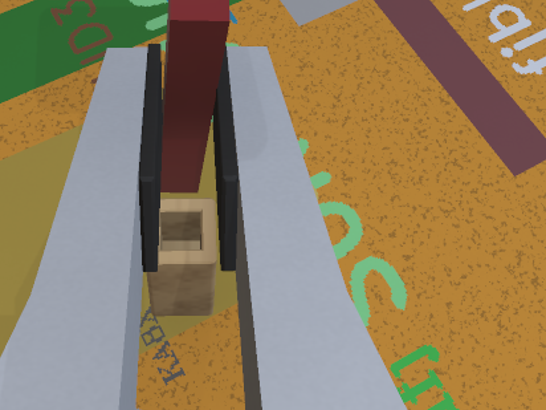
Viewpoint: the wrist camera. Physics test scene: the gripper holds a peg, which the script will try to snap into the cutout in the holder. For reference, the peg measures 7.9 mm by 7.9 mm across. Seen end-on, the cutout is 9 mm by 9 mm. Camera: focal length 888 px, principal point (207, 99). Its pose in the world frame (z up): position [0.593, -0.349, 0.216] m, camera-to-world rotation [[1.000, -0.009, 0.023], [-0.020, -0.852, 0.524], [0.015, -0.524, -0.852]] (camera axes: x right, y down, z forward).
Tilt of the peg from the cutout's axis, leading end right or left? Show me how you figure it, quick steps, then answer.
Leading end at (178, 174)
50 mm back along its center line: (191, 63)
If it were straight, that would be at (174, 29)
The difference has a component of 16.2 px right
At about 6.44 px/mm, that's 16.2 / 6.44 = 2.5 mm
Its top leans asin(2.5 / 50) = 3° that way, so its leading end points left
Answer: left

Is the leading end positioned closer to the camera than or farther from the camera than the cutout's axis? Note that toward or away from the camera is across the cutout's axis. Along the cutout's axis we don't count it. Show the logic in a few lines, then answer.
Leading end at (178, 174), cutout at (180, 229)
Gap along the axis ≈ 17.5 mm
Pushed straight in, it lands at (179, 210)
Its miss has a component of 19.5 px farther from the camera
Scale that way ≈ 4.19 px/mm
Offset = 19.5 / 4.19 = 4.7 mm
Answer: farther

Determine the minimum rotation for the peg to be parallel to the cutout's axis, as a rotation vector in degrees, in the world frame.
[-7, -3, 0]

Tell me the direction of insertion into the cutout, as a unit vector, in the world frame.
[0.00, 0.00, -1.00]

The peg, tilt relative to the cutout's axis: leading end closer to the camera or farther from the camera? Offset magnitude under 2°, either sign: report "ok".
farther

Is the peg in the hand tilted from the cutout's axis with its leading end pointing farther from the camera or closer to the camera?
farther

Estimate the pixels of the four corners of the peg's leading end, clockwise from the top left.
(159, 156), (197, 156), (197, 192), (159, 192)

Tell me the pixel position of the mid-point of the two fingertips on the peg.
(187, 84)

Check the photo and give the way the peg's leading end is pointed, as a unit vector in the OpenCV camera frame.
[-0.07, 0.42, 0.91]

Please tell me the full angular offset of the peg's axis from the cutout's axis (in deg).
8
